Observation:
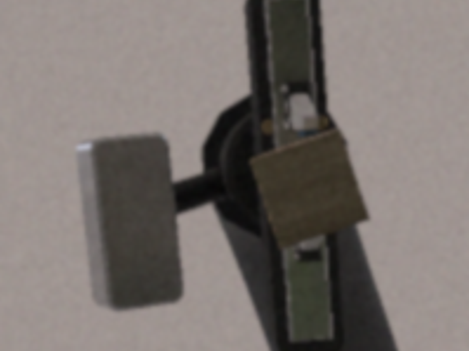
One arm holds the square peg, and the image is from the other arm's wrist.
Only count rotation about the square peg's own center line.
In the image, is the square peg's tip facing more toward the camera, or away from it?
Toward

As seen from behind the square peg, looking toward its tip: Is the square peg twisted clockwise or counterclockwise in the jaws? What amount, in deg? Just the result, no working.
Clockwise, 14°

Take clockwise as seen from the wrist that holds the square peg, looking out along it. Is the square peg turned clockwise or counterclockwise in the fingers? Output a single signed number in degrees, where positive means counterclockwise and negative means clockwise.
-14

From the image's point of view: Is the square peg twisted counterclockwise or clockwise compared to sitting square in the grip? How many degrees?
Counterclockwise, 14°

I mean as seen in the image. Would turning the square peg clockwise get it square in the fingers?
Yes
